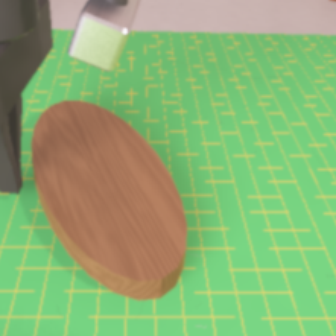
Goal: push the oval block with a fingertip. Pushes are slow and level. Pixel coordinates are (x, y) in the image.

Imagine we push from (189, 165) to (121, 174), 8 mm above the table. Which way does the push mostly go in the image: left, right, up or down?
left

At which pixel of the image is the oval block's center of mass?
(101, 177)

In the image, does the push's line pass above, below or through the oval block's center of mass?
Through it

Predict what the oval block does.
It slides along with almost no turn.
